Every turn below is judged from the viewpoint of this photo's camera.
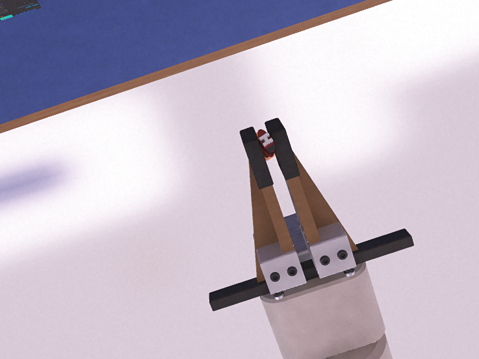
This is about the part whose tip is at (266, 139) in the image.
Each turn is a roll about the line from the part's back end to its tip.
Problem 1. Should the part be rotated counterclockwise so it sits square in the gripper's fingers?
No
